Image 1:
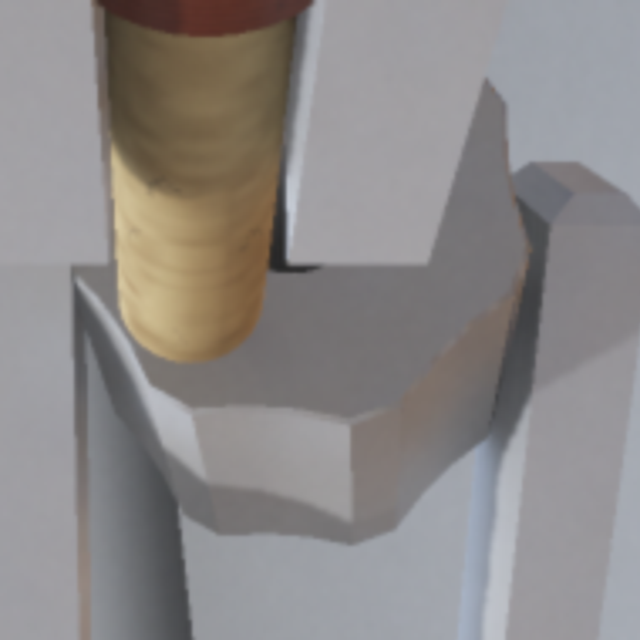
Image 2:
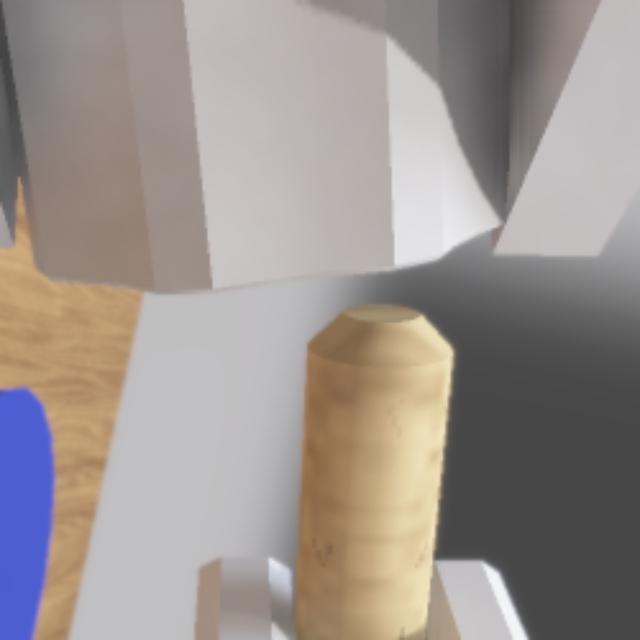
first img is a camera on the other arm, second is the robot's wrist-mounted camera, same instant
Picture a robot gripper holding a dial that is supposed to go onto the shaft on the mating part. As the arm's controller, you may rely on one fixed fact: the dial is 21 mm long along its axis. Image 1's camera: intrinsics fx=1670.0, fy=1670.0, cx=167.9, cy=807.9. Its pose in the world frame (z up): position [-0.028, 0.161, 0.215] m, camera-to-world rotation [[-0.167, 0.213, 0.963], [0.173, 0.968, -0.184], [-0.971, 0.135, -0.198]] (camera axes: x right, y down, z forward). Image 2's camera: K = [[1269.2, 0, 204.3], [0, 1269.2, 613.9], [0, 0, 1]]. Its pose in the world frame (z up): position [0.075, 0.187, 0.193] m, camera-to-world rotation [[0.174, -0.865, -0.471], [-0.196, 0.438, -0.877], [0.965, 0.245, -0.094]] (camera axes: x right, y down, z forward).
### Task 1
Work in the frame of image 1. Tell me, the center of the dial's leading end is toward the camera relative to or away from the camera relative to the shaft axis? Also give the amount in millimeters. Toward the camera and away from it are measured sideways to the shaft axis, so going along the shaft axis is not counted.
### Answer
8.5 mm away
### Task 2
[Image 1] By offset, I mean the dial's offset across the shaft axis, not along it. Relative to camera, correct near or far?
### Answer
Near
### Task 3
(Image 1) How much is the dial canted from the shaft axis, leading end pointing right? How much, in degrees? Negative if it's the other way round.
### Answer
-7
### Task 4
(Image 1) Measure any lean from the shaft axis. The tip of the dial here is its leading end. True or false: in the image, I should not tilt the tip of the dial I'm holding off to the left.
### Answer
True
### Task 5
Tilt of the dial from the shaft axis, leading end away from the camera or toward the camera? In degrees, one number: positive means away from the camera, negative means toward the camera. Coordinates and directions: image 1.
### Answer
-1
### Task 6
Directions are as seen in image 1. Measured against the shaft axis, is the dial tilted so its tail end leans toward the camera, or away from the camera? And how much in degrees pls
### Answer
1° away
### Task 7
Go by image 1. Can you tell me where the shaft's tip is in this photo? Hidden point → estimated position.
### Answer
(190, 312)
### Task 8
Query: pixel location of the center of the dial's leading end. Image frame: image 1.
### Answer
(293, 208)
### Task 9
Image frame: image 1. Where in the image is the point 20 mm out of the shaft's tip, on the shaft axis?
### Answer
(186, 450)
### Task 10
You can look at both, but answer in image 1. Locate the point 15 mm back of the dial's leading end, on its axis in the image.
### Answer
(302, 325)
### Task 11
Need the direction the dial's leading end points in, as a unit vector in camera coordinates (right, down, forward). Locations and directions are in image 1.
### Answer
[-0.11, -0.18, -0.98]
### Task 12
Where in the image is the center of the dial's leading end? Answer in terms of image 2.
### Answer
(268, 239)
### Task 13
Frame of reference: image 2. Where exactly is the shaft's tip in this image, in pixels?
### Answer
(382, 313)
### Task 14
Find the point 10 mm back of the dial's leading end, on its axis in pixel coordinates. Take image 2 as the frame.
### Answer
(253, 59)
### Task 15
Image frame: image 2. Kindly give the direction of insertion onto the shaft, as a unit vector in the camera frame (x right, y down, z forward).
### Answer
[-0.01, 0.89, 0.45]
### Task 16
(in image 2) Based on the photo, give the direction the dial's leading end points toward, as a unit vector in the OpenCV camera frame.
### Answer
[0.11, 0.89, 0.44]
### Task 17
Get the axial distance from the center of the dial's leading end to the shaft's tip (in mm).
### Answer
2.5
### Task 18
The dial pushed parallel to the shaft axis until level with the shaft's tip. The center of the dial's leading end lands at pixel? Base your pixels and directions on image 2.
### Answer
(267, 280)
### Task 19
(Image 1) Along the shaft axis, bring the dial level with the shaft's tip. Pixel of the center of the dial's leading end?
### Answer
(297, 185)
